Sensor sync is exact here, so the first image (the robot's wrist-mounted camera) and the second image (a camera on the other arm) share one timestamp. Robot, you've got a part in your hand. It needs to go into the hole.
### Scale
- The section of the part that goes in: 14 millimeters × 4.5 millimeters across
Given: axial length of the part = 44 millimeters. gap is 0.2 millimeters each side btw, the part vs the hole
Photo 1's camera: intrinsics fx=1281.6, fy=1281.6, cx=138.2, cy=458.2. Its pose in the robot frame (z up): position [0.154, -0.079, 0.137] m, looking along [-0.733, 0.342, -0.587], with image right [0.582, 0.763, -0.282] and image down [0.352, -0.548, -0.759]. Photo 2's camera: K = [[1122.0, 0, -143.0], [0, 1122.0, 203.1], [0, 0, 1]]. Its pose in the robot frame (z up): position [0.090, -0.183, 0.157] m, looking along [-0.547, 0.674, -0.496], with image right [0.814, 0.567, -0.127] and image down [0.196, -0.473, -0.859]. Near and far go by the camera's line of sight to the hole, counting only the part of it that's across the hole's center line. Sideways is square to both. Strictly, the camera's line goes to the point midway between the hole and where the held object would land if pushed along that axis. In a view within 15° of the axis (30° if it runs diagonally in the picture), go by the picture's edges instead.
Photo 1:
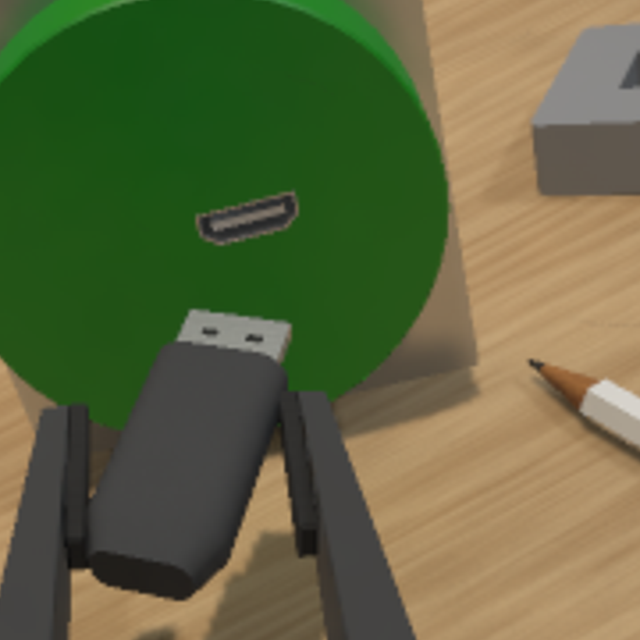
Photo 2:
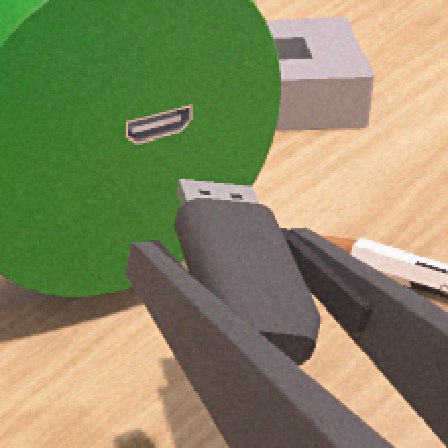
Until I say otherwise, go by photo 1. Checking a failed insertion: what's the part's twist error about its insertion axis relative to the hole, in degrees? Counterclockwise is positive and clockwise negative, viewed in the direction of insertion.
-12°
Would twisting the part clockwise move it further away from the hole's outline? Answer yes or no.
Yes
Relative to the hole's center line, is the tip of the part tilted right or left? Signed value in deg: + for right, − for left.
19
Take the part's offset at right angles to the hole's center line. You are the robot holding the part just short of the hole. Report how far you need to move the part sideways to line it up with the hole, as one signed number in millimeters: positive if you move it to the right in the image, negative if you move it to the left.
+3 mm
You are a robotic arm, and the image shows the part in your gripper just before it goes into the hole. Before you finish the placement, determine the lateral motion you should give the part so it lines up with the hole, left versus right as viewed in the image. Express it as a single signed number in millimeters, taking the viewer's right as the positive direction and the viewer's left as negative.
+3 mm
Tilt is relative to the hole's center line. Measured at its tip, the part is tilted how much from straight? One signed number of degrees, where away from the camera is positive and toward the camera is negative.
-8°
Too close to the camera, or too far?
Too far.
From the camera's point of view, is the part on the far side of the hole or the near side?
The far side
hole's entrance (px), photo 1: [248, 220]
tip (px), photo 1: [241, 327]
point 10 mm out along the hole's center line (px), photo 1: [252, 252]
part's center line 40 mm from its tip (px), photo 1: [152, 547]
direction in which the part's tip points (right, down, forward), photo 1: [0.31, -0.71, 0.63]
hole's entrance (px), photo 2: [159, 125]
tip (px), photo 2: [212, 191]
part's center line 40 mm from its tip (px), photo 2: [266, 330]
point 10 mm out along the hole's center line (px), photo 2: [185, 144]
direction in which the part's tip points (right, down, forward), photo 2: [0.04, -0.57, 0.82]
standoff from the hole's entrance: 25 mm
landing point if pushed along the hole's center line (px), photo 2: [146, 140]
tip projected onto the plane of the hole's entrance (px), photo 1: [232, 240]
